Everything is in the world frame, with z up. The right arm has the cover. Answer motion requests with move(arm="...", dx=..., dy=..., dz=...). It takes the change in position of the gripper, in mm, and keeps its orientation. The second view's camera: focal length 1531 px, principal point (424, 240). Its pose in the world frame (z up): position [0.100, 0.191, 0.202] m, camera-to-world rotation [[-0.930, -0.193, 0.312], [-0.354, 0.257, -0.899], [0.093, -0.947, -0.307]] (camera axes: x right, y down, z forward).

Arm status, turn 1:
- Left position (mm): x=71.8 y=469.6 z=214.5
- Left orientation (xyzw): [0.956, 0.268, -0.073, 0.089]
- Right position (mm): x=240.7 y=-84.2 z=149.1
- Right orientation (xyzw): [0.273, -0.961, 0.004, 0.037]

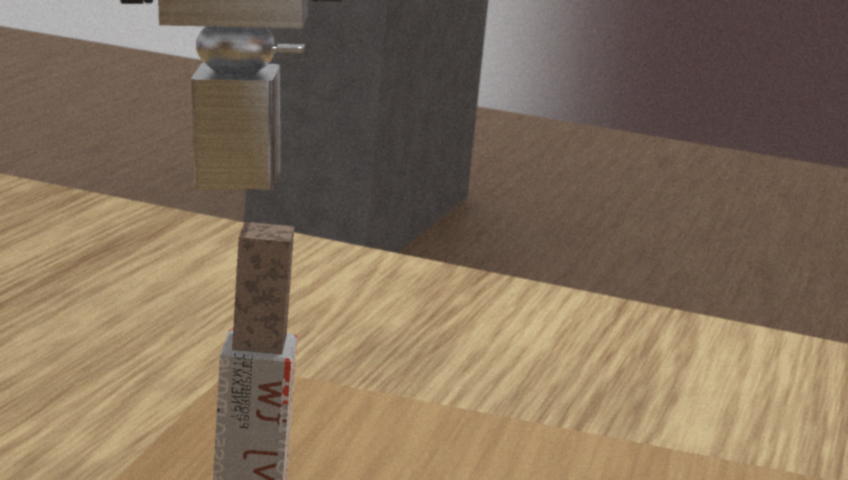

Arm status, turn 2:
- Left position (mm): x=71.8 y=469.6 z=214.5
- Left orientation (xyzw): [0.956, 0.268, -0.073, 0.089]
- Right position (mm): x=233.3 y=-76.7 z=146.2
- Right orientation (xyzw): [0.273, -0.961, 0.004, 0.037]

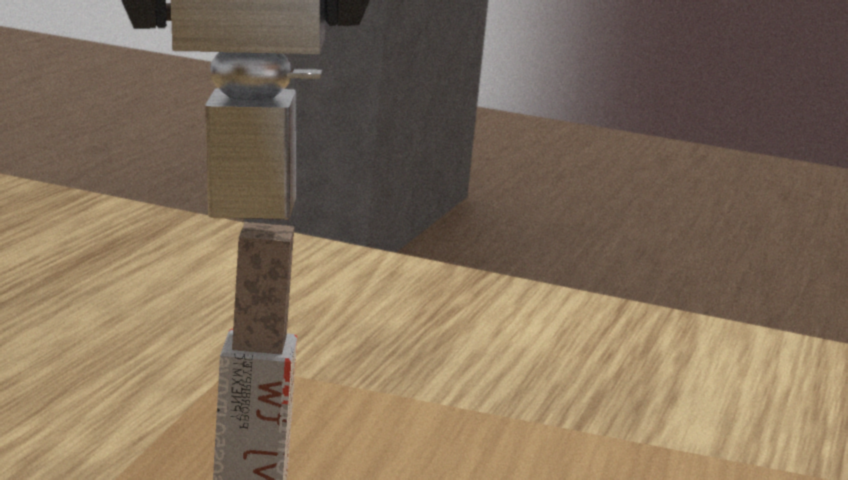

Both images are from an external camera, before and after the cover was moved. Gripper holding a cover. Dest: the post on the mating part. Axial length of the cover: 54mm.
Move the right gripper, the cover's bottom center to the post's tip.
move(arm="right", dx=-1.6, dy=-3.8, dz=-5.9)

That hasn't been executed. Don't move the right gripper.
move(arm="right", dx=0.0, dy=0.0, dz=0.0)
